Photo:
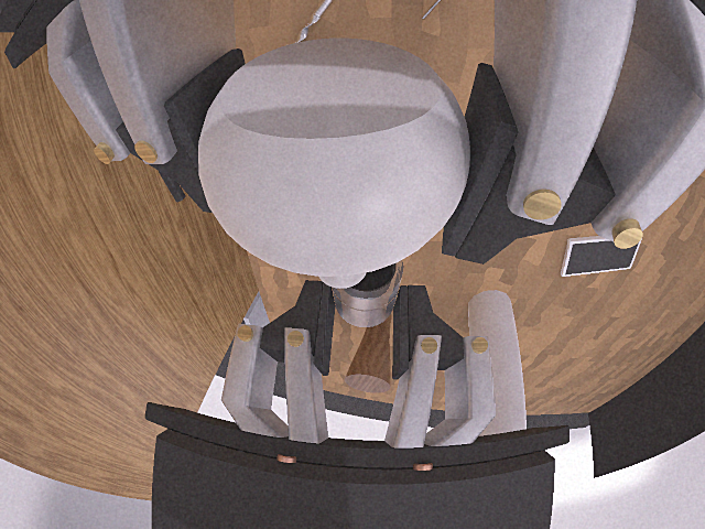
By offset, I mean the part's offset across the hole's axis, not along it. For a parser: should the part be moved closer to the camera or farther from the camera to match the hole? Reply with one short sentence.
It should be moved farther from the camera.
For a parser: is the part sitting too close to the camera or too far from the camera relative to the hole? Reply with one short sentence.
It is too close to the camera.
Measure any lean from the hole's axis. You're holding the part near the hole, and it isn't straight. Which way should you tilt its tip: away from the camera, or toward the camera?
toward
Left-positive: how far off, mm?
6.9 mm
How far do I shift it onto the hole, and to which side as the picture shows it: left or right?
6.9 mm to the right
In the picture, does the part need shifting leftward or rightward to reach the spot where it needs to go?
It needs shifting rightward.
